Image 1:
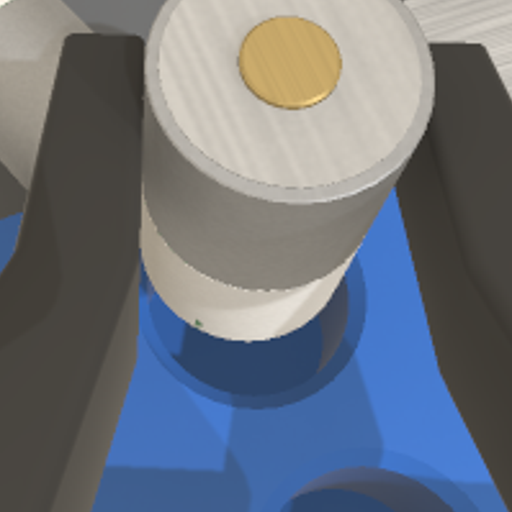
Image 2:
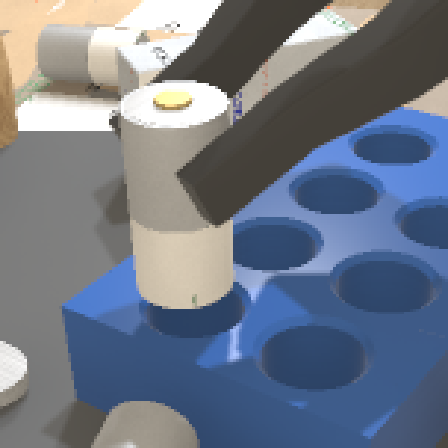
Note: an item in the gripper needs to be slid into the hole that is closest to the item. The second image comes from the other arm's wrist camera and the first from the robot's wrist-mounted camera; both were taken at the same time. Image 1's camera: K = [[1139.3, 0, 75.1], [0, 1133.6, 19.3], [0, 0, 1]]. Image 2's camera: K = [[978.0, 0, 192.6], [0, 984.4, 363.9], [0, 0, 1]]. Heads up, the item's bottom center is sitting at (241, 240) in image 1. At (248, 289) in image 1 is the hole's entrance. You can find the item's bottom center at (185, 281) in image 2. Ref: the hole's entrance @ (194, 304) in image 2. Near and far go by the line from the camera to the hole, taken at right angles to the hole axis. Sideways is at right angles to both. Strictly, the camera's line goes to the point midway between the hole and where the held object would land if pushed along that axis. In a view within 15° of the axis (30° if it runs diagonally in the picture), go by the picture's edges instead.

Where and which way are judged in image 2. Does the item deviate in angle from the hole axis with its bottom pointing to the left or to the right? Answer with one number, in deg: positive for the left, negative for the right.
0
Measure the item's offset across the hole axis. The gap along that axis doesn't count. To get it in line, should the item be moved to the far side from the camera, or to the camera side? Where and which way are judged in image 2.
To the far side from the camera, 3 mm.
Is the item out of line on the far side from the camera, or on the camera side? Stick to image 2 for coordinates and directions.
On the camera side, 3 mm.
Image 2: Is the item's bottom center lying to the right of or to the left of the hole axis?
Left
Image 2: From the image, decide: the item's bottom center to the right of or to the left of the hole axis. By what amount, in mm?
2 mm left
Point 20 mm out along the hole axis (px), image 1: (265, 242)
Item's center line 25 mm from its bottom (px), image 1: (260, 168)
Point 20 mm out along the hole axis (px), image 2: (191, 241)
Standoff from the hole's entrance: 10 mm
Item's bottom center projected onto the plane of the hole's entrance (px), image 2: (187, 311)
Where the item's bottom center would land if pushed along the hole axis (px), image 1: (234, 262)
